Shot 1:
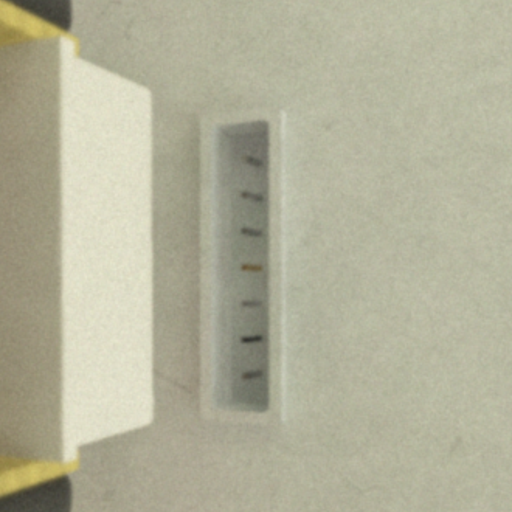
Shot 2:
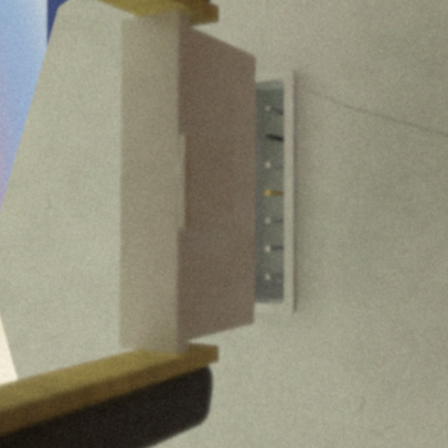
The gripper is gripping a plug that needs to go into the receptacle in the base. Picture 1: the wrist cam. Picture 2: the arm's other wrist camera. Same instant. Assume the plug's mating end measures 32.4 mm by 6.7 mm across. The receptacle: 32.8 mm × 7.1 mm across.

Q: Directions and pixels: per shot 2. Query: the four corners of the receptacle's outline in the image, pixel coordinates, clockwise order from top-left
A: (242, 83), (284, 78), (284, 304), (242, 302)
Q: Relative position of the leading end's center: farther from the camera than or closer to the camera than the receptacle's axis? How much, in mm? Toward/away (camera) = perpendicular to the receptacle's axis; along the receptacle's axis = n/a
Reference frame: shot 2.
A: Closer, 5.4 mm
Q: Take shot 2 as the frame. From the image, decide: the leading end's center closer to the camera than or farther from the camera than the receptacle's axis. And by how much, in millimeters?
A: Closer, 5.4 mm
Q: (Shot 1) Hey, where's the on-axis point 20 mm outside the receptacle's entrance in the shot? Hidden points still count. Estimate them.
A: (161, 259)
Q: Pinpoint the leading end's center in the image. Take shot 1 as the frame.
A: (122, 257)
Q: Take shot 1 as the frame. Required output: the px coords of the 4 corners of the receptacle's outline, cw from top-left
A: (210, 125), (269, 119), (269, 413), (210, 409)
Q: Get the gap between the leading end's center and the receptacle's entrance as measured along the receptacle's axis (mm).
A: 17.7 mm
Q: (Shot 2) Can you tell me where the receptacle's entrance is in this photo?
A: (262, 192)
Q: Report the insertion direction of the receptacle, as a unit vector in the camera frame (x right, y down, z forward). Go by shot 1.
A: [0.49, 0.00, 0.87]
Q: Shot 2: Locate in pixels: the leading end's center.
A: (232, 190)
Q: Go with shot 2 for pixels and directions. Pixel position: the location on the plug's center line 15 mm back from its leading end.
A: (156, 182)
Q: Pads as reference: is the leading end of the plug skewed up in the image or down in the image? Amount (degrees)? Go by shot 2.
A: Down, 1°
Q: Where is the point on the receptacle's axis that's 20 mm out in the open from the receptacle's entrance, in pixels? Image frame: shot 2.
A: (185, 186)
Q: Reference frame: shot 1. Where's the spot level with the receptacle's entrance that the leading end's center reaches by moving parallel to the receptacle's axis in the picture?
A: (196, 263)
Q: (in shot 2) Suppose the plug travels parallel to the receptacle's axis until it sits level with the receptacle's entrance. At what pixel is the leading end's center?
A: (295, 194)
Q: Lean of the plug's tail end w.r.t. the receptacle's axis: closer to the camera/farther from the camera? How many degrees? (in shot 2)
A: 0°
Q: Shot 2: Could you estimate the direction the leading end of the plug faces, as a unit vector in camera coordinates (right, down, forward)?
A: [0.49, 0.01, 0.87]
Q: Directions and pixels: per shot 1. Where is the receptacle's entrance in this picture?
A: (239, 266)
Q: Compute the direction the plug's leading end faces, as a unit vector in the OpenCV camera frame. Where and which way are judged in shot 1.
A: [0.49, -0.01, 0.87]
